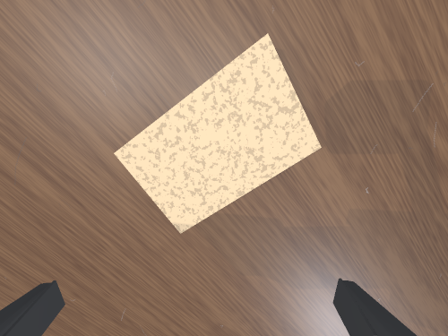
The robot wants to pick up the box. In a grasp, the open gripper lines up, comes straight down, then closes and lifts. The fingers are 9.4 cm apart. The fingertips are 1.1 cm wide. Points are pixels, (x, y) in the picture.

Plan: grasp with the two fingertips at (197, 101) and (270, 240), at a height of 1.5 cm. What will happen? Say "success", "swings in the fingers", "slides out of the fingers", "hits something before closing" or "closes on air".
hits something before closing
